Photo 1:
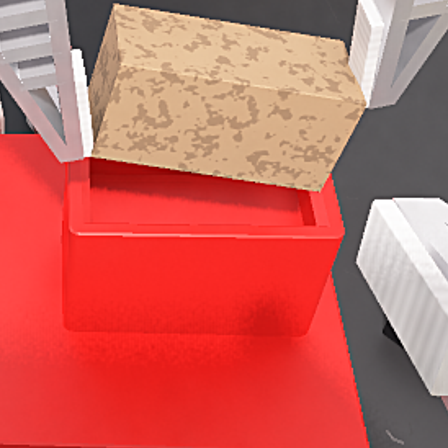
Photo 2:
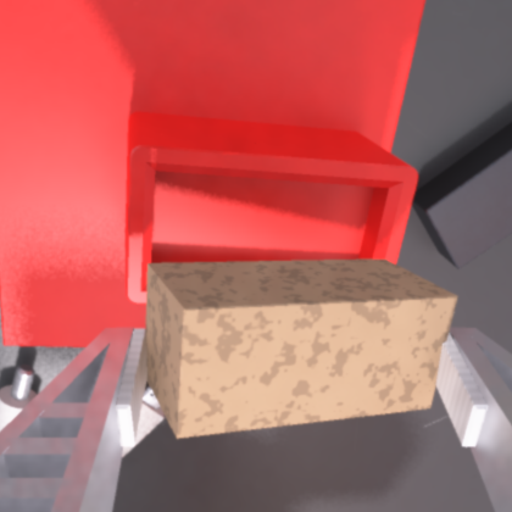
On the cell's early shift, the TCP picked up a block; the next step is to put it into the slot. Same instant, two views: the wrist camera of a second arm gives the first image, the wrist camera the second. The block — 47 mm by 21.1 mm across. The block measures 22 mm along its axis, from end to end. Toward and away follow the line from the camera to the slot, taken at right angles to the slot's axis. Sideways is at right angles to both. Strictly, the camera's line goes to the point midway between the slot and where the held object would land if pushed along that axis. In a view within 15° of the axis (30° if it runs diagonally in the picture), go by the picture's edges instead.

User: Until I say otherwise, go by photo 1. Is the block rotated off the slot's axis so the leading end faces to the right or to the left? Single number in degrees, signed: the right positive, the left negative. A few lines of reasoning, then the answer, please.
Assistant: Leading end at (199, 142)
20 mm back along its center line: (232, 62)
If it were straight, that would be at (214, 66)
The difference has a component of 17.6 px to the right
At about 5.33 px/mm, that's 17.6 / 5.33 = 3.3 mm
Its back end leans asin(3.3 / 20) = 9° that way, so its leading end points to the left
Answer: -9
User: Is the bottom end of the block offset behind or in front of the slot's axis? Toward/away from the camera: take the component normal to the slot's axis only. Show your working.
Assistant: Photo 1: leading end at (199, 142), slot at (199, 180)
Photo 2: leading end at (267, 315), slot at (270, 237)
Let g be the gap along the axis, d the offset away from photo 1's camera, and s the offset to the right in photo 1
s ≈ -1.4 mm
In photo 1 it looks 7.8 mm out along the axis: 0.71 g + 0.71 d = 7.8
In photo 2 it looks 12.1 mm out along the axis: 0.39 g - 0.6 d + 0.69 s = 12.1
Solving: g = 19.9 mm, d = -8.9 mm
Answer: in front
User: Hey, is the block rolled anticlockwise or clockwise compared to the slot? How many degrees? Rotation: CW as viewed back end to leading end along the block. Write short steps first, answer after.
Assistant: Across its leading end, its midline runs from (88, 125) to (309, 159)
Matched to the slot, that would run from (88, 124) to (309, 159)
So it's rolled about 0°
Answer: 0°
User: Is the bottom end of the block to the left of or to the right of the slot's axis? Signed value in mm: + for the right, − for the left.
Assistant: -1.4
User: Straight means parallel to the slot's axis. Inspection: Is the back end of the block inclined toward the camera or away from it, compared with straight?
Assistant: The back end is inclined 8° away from the camera.
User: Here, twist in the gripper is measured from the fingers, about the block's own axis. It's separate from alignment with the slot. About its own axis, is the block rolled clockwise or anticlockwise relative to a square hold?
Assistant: clockwise
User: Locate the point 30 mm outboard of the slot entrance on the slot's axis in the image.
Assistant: (219, 78)
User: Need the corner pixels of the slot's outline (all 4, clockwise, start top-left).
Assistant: (89, 144), (302, 145), (318, 219), (91, 217)
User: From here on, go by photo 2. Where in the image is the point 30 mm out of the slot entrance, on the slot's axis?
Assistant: (305, 298)
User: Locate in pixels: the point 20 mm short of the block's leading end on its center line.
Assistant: (316, 358)
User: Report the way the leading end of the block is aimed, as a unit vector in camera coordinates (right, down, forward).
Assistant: [-0.34, -0.42, 0.84]
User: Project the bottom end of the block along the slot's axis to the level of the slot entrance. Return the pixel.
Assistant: (249, 273)
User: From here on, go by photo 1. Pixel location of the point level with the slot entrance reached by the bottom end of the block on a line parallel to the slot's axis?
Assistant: (187, 207)
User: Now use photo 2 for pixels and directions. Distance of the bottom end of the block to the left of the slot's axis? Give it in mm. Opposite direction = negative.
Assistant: 7.3
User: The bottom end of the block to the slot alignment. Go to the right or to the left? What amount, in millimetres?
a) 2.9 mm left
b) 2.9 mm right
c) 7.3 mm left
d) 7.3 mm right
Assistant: d
